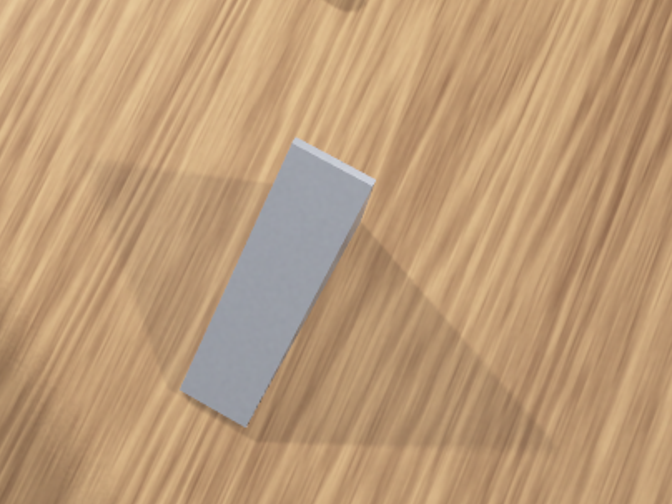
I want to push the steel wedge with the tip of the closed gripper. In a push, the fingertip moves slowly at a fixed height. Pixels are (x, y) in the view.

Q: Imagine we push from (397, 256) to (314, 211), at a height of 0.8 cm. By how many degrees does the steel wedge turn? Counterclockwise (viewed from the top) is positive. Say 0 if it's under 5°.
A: 34
